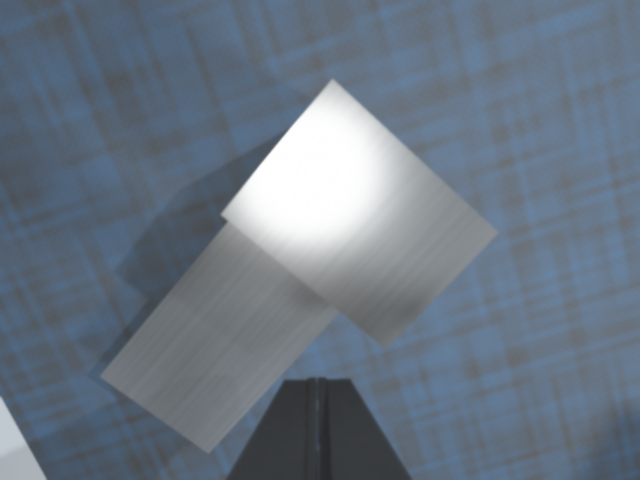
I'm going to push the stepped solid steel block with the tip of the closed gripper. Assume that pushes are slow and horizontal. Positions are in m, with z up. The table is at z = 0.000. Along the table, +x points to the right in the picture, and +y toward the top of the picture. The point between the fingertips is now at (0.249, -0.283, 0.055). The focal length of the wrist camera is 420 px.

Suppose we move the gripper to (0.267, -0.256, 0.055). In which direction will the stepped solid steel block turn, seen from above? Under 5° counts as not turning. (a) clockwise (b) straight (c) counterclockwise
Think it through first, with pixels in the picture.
The push goes from (317, 400) to (392, 297).
In the picture, it goes mostly up.
The center of mass is at (300, 254). Projected to the push's height, it's at (296, 289).
The push's line passes right of the center of mass.
Pushing up, right of the center of mass, turns it counterclockwise.
Answer: c

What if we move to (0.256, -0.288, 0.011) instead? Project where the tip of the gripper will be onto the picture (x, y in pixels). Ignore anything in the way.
(334, 341)

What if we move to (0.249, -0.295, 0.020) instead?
(316, 372)
